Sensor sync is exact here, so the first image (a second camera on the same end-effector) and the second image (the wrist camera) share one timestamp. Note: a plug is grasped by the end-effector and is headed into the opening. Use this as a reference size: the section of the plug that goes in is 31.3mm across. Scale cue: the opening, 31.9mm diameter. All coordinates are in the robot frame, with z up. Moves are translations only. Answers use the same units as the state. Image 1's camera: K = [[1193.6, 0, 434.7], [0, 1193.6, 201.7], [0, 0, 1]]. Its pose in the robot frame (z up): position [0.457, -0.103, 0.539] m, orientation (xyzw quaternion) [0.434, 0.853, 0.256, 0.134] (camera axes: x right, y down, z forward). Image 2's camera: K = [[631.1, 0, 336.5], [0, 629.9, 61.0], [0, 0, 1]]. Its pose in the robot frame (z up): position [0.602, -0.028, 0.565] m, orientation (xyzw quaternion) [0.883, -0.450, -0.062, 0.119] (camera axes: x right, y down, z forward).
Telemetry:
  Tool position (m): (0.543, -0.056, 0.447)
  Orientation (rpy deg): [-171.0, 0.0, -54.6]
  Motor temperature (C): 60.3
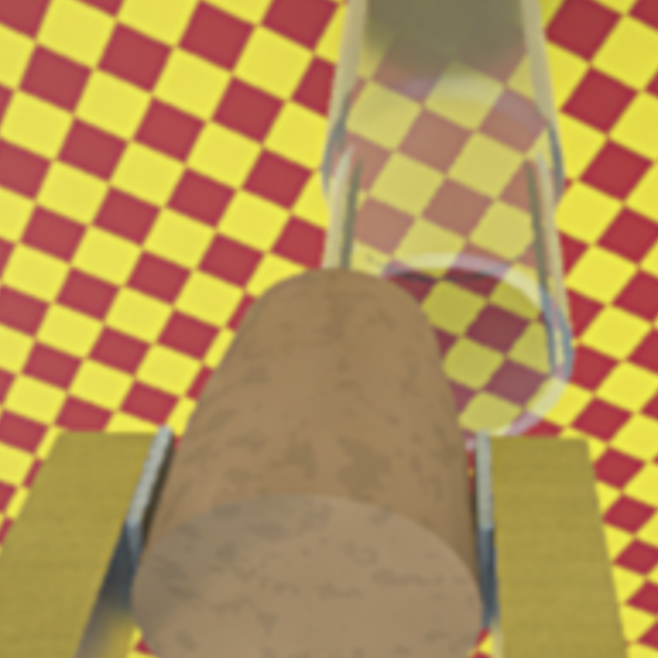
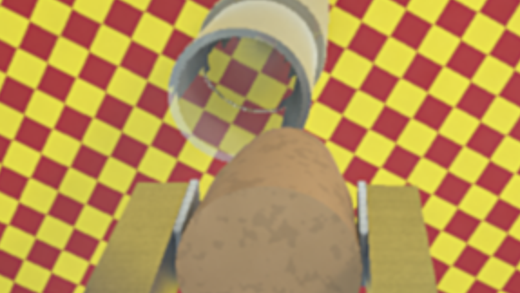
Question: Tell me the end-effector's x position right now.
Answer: 0.543 m
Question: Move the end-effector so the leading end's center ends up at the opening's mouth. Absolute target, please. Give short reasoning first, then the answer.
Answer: Now at (0.543, -0.056, 0.447)
Move by (0.004, 0.019, -0.014)
x: 0.543 + 0.004 = 0.547
y: -0.056 + 0.019 = -0.037
z: 0.447 - 0.014 = 0.433
Answer: (0.547, -0.037, 0.433)
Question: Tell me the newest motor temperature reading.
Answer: 60.3 C
